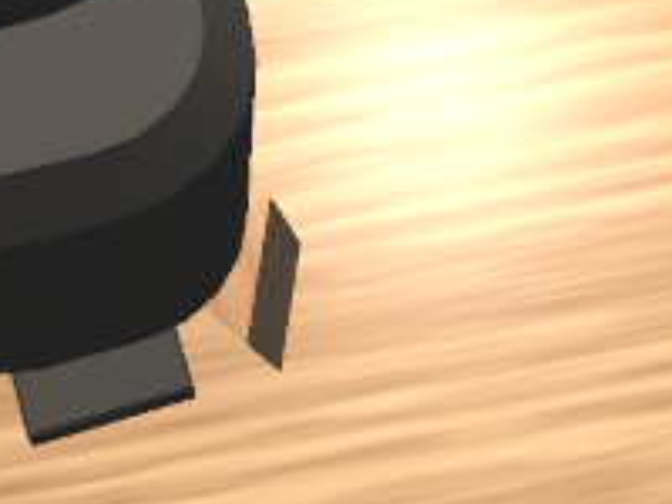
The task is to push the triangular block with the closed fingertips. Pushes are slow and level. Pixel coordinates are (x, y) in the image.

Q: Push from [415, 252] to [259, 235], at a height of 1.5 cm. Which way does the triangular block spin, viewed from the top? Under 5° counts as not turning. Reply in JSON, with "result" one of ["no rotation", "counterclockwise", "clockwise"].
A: {"result": "counterclockwise"}
